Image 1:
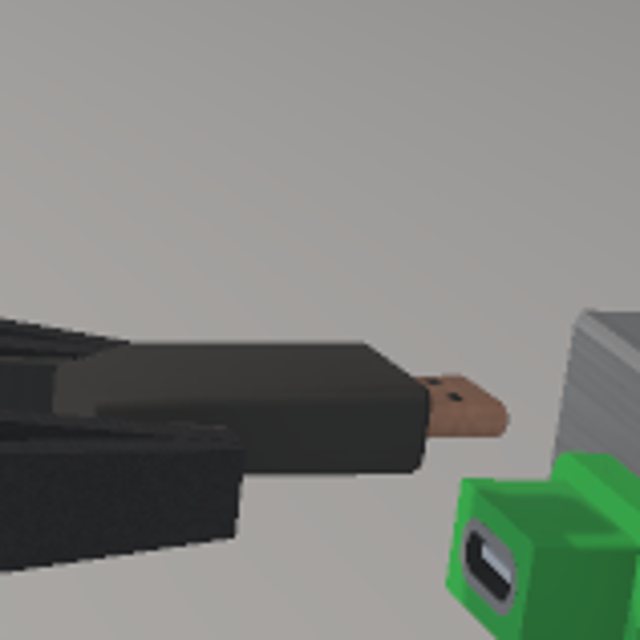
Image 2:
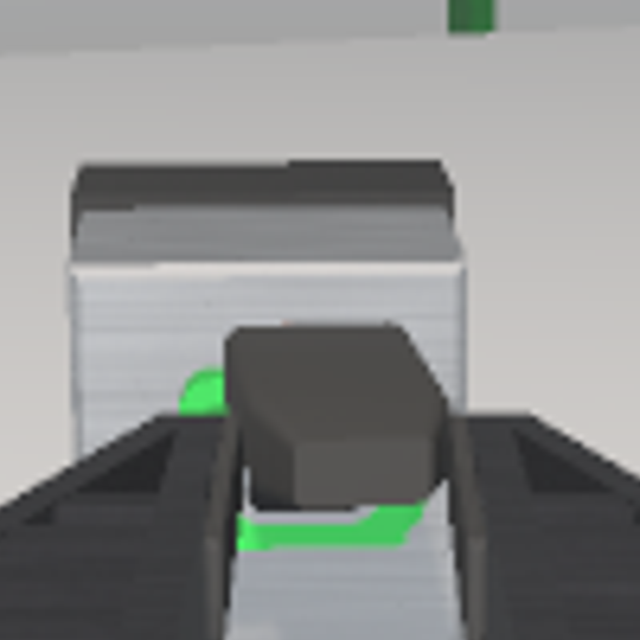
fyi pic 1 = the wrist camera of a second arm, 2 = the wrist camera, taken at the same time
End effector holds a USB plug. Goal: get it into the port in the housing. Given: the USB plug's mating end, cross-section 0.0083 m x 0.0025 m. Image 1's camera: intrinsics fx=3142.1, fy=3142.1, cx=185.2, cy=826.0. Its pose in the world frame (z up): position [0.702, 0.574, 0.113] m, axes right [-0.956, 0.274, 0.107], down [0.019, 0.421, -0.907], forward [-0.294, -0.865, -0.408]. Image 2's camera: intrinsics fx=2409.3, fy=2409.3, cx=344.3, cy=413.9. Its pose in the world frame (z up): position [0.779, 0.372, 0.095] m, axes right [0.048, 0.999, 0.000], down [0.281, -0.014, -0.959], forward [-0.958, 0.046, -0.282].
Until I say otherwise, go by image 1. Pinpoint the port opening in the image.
[488, 566]
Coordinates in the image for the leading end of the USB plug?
[483, 406]
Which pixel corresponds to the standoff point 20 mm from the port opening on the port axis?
[222, 565]
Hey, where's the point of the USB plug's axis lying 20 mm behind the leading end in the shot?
[218, 408]
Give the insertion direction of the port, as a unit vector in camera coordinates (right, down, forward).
[0.96, -0.02, 0.29]
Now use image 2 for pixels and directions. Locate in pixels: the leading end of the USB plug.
[303, 340]
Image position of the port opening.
[306, 491]
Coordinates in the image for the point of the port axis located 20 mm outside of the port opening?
[316, 588]
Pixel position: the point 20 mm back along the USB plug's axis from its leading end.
[340, 421]
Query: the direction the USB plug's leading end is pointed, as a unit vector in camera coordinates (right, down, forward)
[-0.13, -0.28, 0.95]
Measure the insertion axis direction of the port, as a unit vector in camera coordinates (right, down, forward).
[-0.05, -0.28, 0.96]
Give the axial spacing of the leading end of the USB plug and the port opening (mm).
2.1 mm
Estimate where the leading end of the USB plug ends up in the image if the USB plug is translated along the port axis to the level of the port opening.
[302, 332]
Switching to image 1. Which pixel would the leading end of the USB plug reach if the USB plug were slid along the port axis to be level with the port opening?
[511, 406]
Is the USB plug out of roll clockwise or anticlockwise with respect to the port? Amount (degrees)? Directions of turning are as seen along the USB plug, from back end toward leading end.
0°
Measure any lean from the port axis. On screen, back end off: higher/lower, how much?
Lower, 2°
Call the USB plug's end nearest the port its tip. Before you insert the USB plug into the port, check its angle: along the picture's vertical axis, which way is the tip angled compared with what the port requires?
Up
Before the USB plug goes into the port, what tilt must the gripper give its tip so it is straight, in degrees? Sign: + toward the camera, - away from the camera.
+5°
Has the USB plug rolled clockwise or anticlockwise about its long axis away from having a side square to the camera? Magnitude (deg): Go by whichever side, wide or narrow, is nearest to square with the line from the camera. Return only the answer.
Clockwise, 18°
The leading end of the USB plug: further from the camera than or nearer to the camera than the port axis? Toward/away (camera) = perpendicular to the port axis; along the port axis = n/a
Nearer
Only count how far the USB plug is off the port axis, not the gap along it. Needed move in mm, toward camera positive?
-3.6 mm
